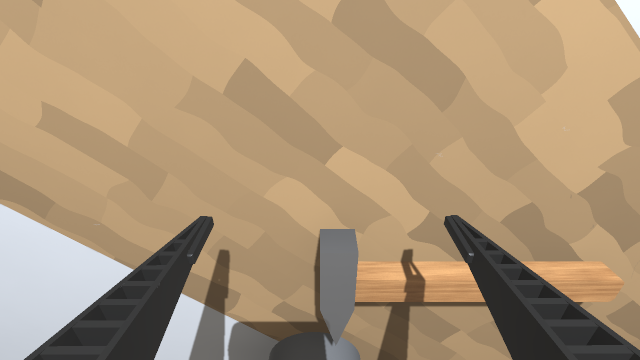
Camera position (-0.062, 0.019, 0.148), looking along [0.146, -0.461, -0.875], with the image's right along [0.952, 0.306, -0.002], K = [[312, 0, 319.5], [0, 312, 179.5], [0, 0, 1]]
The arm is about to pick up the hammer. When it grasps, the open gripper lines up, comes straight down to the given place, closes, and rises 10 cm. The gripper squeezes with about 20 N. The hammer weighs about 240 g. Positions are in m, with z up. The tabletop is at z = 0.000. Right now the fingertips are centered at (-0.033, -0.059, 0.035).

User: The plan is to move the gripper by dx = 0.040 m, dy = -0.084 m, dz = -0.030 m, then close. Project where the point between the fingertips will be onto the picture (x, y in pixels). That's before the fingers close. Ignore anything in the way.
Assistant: (344, 303)

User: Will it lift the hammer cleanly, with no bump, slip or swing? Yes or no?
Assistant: Yes

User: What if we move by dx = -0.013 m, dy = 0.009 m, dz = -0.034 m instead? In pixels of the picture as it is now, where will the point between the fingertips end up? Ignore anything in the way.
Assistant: (308, 162)

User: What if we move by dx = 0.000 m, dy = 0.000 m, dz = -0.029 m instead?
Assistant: (327, 187)

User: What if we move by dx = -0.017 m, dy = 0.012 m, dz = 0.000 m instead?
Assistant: (299, 188)
